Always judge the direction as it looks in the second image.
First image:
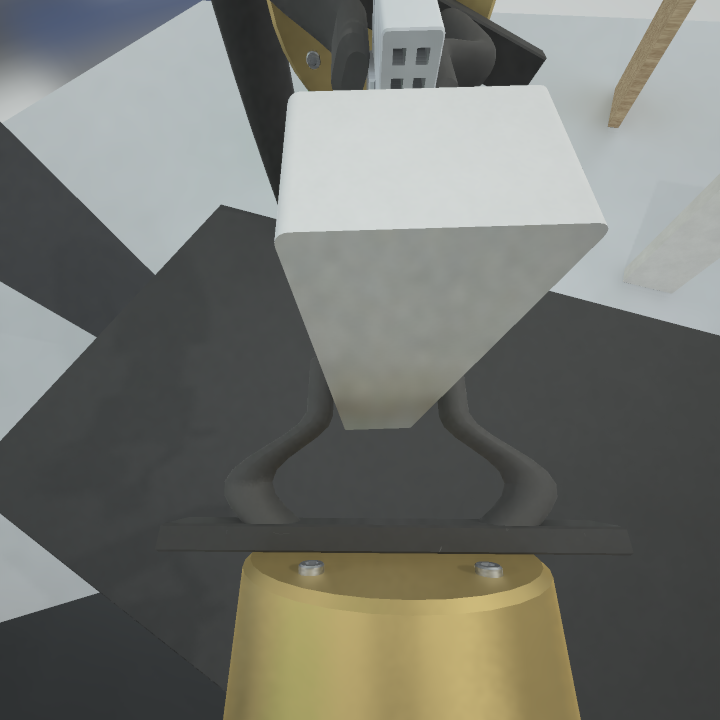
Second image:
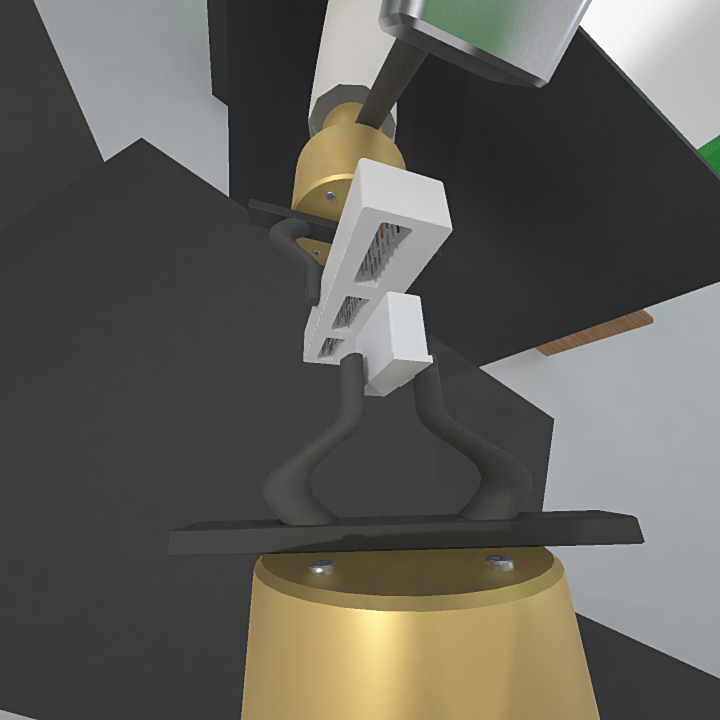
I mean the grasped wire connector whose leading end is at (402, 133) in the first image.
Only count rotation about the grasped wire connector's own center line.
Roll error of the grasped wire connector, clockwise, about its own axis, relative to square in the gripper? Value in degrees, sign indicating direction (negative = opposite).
20
